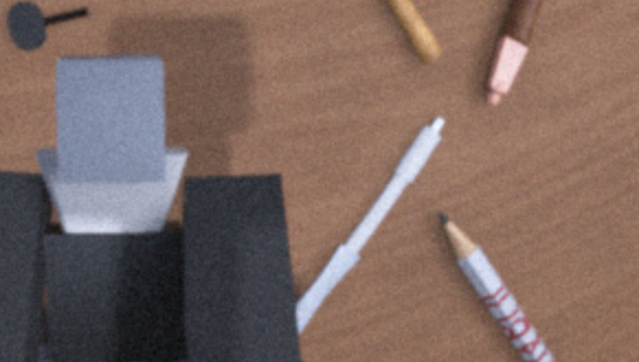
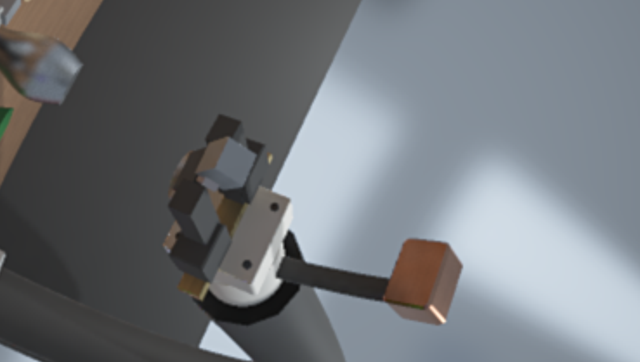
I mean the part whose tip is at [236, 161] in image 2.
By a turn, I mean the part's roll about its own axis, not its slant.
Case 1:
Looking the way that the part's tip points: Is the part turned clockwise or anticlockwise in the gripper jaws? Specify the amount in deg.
4° clockwise

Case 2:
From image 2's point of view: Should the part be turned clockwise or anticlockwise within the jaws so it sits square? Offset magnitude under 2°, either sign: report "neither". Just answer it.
clockwise

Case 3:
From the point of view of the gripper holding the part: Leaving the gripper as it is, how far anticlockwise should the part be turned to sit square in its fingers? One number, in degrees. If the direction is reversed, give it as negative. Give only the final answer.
4
